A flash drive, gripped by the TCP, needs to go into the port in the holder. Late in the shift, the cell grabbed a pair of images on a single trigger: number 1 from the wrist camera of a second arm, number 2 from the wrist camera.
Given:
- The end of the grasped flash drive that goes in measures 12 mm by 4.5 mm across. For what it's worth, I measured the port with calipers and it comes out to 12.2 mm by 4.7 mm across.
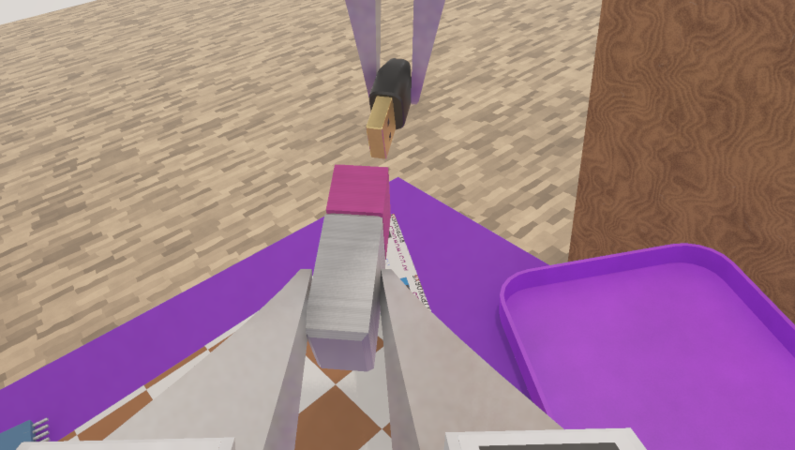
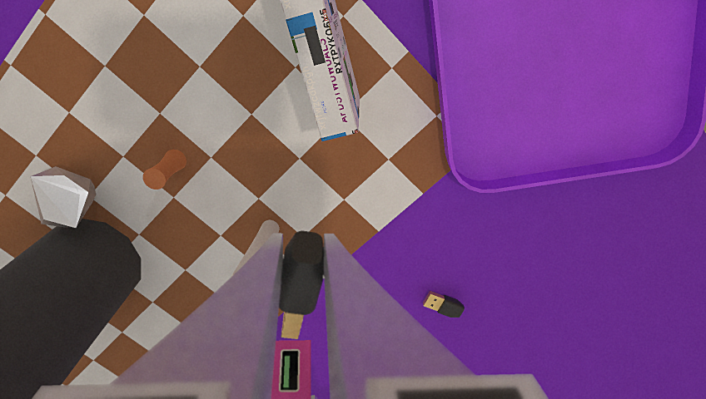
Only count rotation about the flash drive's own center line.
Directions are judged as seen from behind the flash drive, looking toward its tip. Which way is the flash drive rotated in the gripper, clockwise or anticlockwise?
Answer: Clockwise
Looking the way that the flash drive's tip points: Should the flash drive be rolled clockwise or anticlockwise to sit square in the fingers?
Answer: Anticlockwise
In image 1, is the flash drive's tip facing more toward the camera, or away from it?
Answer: Toward
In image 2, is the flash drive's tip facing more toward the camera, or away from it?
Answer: Away
